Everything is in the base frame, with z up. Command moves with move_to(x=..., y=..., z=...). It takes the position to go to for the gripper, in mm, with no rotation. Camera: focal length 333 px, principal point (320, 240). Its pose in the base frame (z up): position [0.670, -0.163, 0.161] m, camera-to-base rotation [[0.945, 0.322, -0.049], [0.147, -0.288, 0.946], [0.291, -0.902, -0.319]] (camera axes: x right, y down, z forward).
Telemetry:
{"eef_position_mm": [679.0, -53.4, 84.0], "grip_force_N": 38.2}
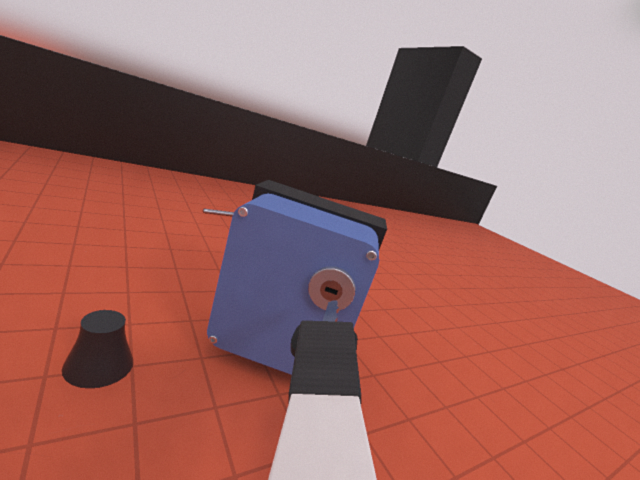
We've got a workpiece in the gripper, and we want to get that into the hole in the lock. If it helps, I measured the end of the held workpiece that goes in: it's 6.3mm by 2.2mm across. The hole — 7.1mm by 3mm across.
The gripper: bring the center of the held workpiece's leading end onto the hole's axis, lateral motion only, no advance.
move_to(x=675.8, y=-53.4, z=81.1)
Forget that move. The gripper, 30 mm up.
move_to(x=679.0, y=-53.4, z=114.0)
